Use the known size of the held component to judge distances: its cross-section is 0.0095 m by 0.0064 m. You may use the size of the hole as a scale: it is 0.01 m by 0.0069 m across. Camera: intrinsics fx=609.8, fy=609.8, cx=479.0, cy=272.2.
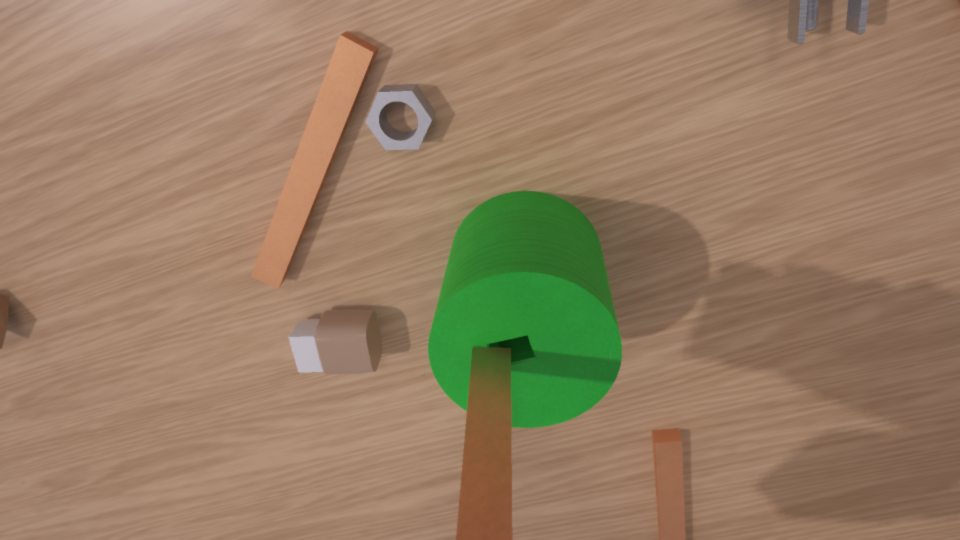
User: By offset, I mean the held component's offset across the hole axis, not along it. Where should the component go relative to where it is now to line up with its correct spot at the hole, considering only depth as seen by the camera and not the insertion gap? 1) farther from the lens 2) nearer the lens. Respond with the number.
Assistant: 2

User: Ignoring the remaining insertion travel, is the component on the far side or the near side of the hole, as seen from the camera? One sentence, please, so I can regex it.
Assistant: It is on the far side.

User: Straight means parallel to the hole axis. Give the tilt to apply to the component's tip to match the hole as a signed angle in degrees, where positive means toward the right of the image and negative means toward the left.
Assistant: +2°

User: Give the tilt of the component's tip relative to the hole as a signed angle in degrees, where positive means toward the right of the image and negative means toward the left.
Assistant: -2°

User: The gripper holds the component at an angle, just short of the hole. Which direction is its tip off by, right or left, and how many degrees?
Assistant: Left, 2 degrees

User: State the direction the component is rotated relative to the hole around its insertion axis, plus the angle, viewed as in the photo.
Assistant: clockwise, 19°

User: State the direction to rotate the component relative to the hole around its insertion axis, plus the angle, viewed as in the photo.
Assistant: counterclockwise, 19°

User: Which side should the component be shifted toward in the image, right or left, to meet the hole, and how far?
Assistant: Right, 5.0 mm

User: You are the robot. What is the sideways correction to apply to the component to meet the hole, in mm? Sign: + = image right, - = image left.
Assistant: +5.0 mm

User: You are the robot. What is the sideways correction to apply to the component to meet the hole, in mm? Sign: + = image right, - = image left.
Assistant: +5.0 mm
